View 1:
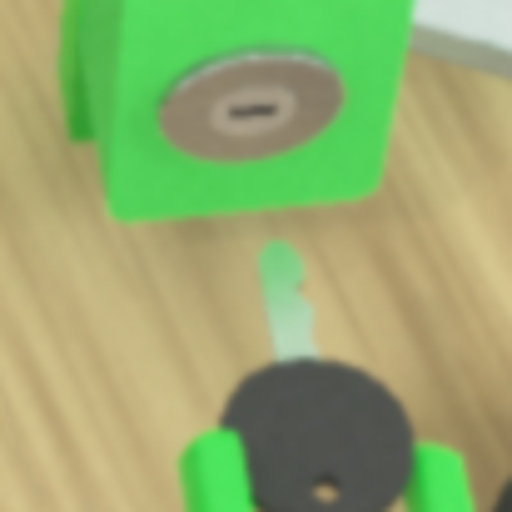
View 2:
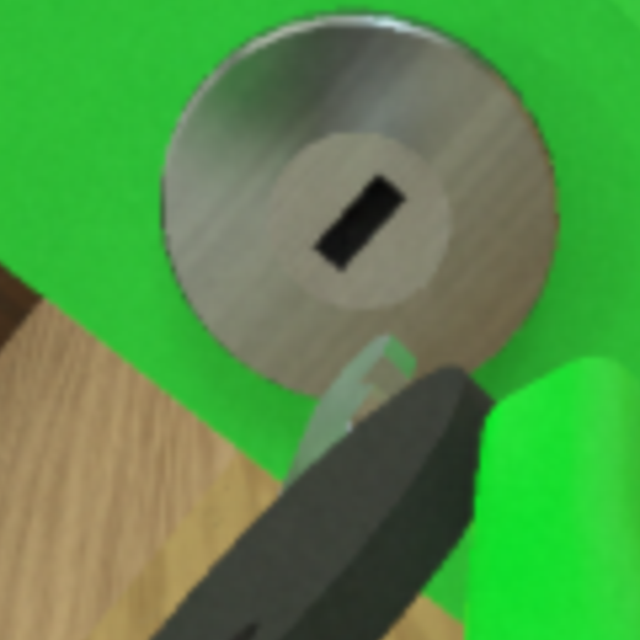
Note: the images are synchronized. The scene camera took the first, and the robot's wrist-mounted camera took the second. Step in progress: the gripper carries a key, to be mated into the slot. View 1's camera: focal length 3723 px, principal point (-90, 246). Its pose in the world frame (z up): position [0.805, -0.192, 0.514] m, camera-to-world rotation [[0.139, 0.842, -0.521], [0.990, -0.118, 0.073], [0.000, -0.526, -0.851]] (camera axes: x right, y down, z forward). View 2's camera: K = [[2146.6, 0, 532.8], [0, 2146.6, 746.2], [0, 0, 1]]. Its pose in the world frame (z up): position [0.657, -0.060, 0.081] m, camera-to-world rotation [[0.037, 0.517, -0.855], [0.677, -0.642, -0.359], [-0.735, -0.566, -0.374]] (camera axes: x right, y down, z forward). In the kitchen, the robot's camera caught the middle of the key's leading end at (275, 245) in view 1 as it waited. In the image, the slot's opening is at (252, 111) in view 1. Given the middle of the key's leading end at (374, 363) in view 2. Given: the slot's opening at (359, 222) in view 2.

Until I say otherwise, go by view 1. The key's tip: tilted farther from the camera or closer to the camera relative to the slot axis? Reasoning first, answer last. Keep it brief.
Tip at (275, 245)
30 mm back along its center line: (310, 415)
If it were straight, that would be at (311, 426)
The difference has a component of 9.8 px closer to the camera
At about 3.34 px/mm, that's 9.8 / 3.34 = 2.9 mm
Its tail end leans asin(2.9 / 30) = 6° that way, so its tip points farther from the camera
=> Farther

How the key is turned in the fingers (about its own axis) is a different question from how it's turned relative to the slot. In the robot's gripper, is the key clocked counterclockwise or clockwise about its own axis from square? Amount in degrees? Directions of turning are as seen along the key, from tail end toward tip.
Counterclockwise, 14°

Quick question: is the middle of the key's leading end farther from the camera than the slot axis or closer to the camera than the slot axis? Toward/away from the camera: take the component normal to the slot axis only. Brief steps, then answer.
View 1: tip at (275, 245), slot at (252, 111)
View 2: tip at (374, 363), slot at (359, 222)
Let g be the gap along the axis, d the offset away from view 1's camera, and s the offset to the right in view 1
s ≈ -0.6 mm
In view 1 it looks 19.6 mm out along the axis: 0.84 g + 0.54 d = 19.6
In view 2 it looks 2.1 mm across the axis (right is positive): 0.93 d + 0.37 s = 2.1
Solving: g = 21.7 mm, d = 2.5 mm
=> Farther

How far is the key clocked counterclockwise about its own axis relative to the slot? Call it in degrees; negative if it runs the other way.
-3
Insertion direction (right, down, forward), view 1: [-0.12, -0.84, 0.52]
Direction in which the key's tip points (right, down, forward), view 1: [-0.11, -0.79, 0.60]
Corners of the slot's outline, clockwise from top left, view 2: (378, 171), (408, 197), (341, 272), (311, 247)
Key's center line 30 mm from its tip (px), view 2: (300, 559)
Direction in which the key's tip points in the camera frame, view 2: [0.06, -0.48, 0.87]
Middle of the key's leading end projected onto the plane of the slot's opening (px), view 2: (386, 247)
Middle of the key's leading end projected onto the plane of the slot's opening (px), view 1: (250, 121)

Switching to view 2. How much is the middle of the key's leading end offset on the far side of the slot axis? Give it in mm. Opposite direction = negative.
1.5
